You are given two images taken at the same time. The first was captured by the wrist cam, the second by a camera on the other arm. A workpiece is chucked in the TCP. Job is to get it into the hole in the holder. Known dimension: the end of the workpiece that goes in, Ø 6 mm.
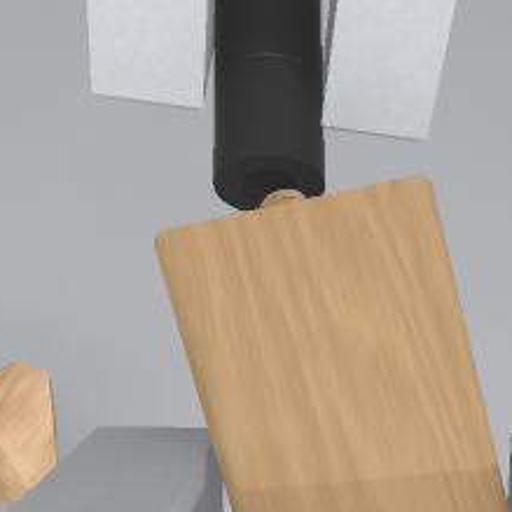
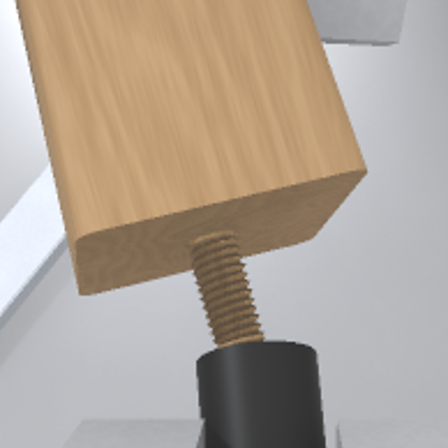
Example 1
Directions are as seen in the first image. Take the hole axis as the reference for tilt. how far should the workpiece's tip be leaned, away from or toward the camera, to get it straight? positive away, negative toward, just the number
-10°
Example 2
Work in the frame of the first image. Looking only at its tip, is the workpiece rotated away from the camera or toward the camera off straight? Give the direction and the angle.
Away from the camera, 10°
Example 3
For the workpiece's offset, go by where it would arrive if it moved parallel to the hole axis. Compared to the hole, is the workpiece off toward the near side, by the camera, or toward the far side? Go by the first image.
Toward the far side, 0.8 mm.
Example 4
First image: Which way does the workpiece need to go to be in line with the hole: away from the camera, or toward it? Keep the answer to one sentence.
It needs to go toward the camera.
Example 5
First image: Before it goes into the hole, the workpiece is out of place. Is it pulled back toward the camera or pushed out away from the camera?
Pushed out
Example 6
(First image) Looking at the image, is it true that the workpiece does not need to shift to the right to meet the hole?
Yes
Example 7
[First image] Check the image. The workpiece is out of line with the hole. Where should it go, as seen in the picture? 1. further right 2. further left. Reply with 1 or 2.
2
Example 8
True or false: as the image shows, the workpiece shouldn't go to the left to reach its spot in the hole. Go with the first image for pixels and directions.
False
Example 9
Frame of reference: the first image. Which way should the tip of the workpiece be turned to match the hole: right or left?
Right
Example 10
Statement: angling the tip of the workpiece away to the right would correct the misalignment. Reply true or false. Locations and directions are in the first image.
true
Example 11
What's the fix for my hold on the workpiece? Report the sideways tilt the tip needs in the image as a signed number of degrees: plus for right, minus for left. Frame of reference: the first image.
11°
